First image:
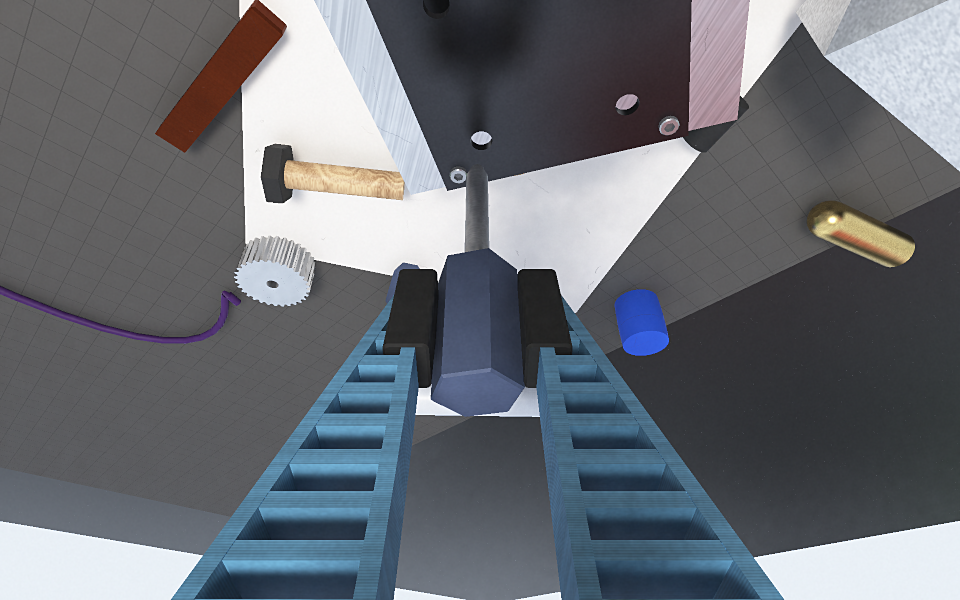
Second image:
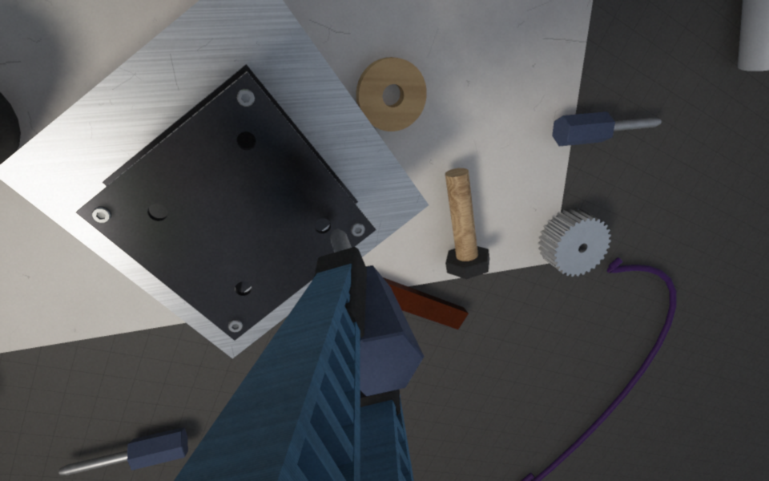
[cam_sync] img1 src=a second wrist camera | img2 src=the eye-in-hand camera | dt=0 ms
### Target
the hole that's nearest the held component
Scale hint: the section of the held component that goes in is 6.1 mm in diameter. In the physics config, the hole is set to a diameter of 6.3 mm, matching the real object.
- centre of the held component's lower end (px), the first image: (477, 169)
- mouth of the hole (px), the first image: (481, 140)
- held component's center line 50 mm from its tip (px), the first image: (476, 304)
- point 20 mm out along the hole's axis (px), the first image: (481, 185)
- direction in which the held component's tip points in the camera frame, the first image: [0.00, -0.76, 0.65]
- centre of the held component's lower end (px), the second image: (337, 233)
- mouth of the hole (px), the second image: (322, 226)
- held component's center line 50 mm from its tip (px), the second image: (364, 309)
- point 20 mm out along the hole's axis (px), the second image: (331, 248)
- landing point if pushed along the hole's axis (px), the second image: (333, 224)
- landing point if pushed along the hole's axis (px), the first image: (477, 151)
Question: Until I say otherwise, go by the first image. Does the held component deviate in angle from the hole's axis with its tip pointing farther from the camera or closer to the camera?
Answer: farther
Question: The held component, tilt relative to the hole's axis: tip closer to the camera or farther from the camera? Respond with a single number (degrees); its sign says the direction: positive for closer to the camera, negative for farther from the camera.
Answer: -2
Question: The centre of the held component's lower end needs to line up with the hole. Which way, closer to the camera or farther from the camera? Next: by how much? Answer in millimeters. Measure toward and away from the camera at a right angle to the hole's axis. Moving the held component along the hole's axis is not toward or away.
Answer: closer, 4 mm
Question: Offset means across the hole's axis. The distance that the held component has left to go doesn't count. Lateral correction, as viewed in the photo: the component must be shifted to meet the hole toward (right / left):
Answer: Right
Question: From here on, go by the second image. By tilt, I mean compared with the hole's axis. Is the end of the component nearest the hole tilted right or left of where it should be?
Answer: right
